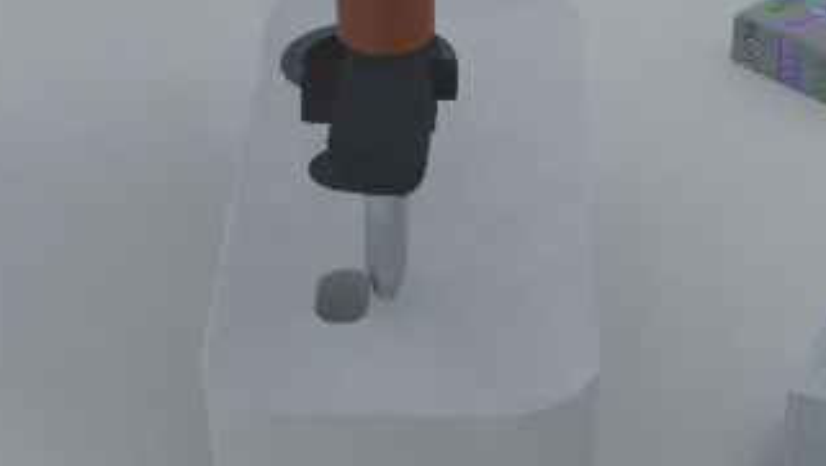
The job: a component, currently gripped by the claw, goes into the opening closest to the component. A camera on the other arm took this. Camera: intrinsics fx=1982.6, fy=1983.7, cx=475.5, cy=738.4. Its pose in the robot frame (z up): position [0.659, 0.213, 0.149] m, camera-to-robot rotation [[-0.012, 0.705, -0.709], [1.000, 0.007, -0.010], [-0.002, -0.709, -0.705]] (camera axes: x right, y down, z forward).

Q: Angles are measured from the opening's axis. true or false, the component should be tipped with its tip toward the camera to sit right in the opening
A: false
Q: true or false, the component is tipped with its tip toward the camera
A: true
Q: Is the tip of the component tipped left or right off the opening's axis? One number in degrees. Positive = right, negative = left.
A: -1.7
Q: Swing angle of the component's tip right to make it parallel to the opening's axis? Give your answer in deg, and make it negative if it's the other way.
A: 1.7
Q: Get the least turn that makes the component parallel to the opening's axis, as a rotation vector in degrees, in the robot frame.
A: [1, 3, 0]
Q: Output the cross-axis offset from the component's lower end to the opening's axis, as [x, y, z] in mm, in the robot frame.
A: [0.0, -5.0, 0.0]
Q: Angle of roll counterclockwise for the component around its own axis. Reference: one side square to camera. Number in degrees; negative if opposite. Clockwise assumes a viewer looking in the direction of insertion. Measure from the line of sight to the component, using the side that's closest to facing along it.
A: -4.8
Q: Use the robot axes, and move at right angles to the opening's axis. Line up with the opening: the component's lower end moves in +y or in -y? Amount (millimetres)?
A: 5.0 mm -y
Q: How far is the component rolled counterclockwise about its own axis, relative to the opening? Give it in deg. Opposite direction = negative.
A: -2.1
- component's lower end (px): (387, 287)
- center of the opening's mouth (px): (343, 294)
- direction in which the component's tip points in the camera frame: [-0.02, 0.74, 0.67]
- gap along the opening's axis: 1.0 mm
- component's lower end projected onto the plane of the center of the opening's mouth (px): (387, 295)
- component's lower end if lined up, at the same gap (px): (342, 286)
